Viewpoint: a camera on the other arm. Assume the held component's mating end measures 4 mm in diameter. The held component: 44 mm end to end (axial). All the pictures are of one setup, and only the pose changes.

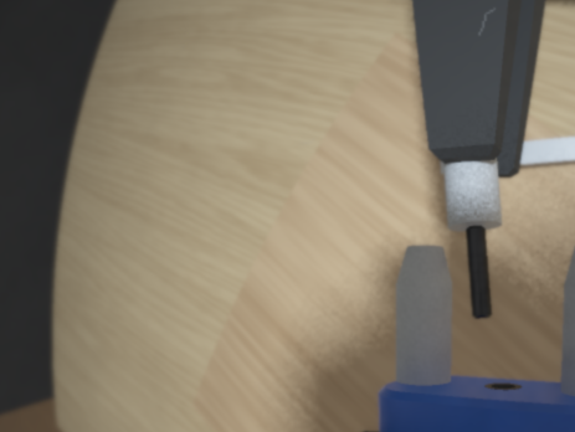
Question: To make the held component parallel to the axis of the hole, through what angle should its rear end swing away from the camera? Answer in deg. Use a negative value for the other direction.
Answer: -2

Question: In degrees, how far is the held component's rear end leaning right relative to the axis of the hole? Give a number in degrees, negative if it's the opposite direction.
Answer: -5

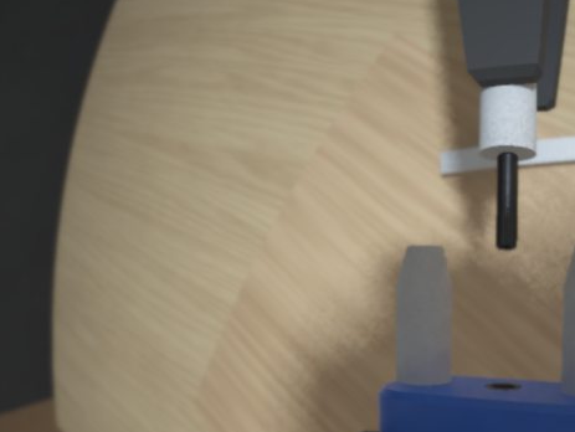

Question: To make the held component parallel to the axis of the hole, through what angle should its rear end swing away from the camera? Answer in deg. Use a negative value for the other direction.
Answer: 0

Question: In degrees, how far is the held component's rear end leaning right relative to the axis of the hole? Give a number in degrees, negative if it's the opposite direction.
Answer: 0

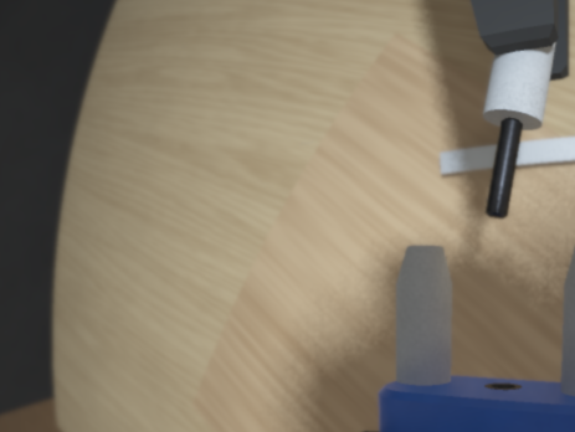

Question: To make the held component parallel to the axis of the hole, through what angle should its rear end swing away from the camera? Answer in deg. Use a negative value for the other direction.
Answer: 2

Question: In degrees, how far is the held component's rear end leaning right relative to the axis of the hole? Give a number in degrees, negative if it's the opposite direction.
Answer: 9

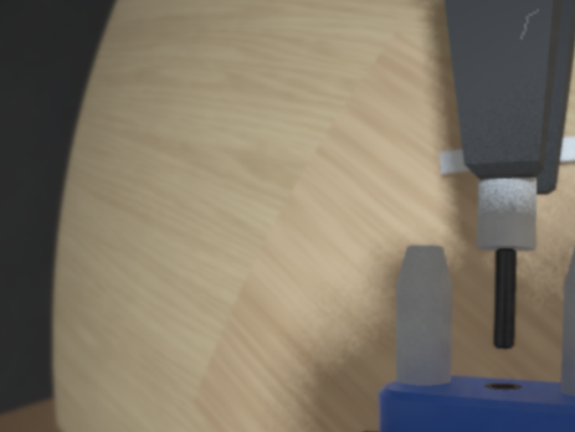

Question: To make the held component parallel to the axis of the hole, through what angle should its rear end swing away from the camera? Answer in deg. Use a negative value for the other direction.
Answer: 0

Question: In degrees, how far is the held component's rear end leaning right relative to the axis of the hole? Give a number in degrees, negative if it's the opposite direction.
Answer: 0

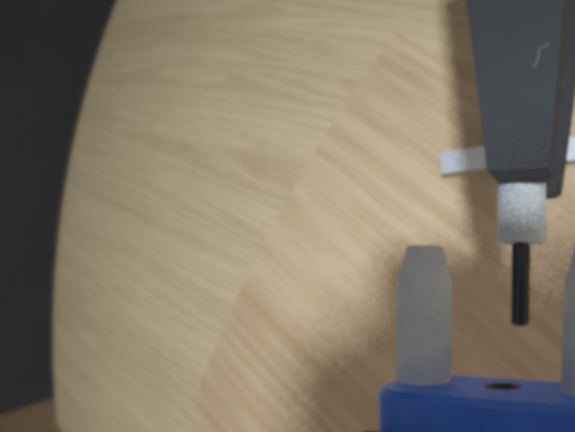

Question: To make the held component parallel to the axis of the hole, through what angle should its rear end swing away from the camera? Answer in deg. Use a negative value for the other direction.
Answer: 2

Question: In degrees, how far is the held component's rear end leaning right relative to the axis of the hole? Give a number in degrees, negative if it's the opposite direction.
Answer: 0

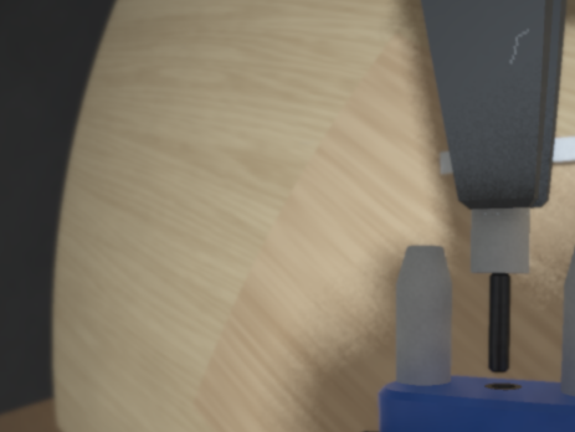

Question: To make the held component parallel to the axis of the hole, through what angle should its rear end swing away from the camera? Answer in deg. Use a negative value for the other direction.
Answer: 2

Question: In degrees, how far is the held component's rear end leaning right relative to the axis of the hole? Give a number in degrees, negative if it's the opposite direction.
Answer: 0

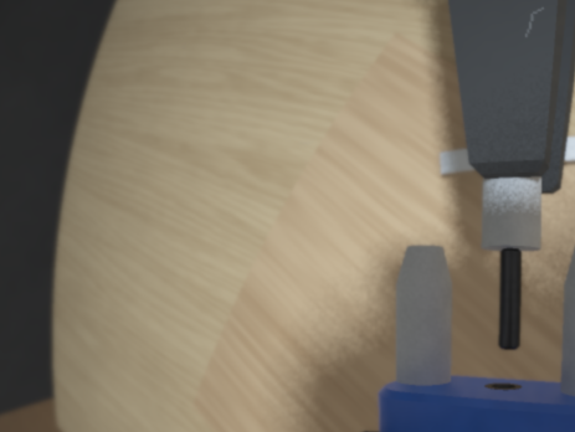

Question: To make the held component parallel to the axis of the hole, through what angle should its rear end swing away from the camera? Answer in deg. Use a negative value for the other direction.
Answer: 0

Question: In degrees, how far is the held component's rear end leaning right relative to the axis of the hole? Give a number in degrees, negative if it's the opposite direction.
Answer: 0

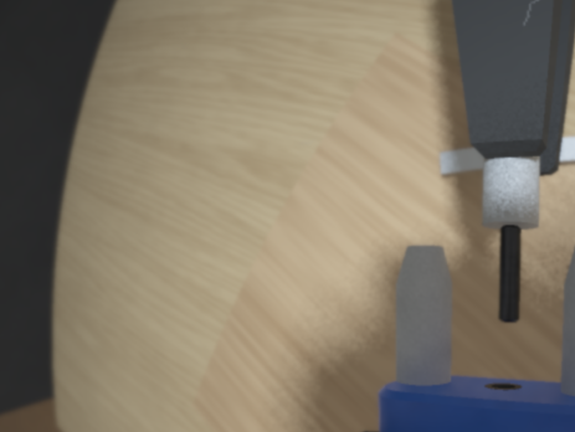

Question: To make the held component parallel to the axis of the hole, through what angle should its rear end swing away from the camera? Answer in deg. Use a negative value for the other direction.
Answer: 0

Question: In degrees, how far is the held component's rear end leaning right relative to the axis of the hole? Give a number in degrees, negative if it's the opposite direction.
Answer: 0
